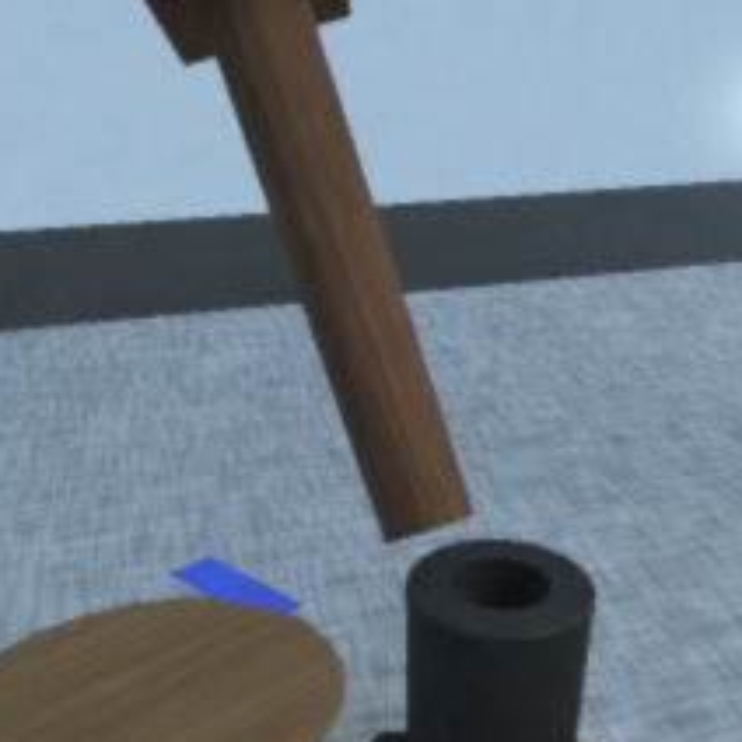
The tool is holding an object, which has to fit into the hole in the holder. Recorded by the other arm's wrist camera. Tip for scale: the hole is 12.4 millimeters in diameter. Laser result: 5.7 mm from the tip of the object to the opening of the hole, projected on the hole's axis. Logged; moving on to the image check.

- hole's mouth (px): (501, 583)
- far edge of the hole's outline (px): (501, 558)
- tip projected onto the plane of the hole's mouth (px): (429, 571)
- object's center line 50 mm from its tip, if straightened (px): (437, 30)
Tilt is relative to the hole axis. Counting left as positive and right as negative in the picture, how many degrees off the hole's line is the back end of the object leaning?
21°
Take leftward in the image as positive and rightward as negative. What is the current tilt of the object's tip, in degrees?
-21°
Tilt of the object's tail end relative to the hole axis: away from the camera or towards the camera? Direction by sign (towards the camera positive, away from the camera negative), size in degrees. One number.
-25
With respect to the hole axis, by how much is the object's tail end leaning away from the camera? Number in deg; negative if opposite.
25
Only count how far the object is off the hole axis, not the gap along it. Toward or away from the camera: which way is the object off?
Away from the camera
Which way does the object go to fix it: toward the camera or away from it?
Toward the camera, 2 mm.
